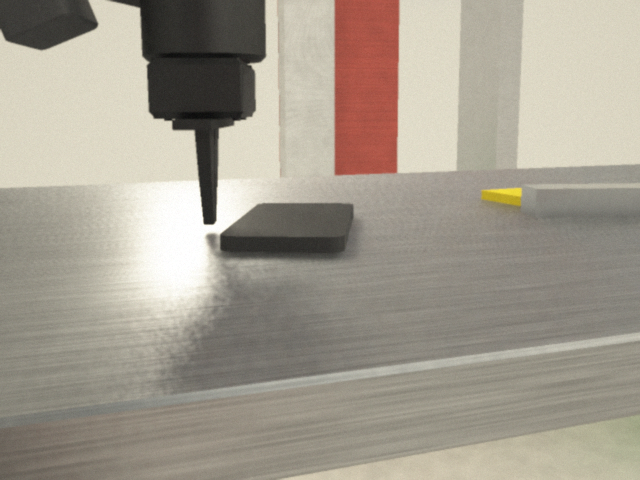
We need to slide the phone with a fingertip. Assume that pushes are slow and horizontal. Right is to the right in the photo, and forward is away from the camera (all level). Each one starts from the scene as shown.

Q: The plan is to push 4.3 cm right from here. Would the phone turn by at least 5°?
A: No.

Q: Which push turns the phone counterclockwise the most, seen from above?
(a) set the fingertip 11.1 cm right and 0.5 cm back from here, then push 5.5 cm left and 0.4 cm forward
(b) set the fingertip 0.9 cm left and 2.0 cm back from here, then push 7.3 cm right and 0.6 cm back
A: (b)

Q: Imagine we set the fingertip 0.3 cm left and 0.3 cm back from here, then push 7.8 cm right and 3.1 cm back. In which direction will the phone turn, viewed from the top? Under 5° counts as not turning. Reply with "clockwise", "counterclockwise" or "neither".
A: counterclockwise

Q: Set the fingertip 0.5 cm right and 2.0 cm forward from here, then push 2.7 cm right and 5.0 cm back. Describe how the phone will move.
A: It slides, and turns counterclockwise by about 15° (seen from above).

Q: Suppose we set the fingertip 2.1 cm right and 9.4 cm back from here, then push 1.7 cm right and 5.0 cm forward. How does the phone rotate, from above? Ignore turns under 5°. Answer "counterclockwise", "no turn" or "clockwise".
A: no turn

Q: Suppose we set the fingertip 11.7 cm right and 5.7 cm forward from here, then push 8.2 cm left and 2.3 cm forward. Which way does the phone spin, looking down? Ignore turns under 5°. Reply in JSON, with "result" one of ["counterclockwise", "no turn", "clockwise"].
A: {"result": "counterclockwise"}

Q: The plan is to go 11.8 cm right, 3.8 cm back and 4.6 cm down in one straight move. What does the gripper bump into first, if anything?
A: The table

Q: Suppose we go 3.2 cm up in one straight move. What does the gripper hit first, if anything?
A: Nothing

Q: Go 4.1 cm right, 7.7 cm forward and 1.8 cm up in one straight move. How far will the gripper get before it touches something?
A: All the way

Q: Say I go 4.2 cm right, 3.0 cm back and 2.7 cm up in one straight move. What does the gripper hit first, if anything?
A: Nothing

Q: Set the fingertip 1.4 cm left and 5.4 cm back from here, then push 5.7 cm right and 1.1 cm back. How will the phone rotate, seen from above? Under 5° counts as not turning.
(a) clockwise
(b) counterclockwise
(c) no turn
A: b
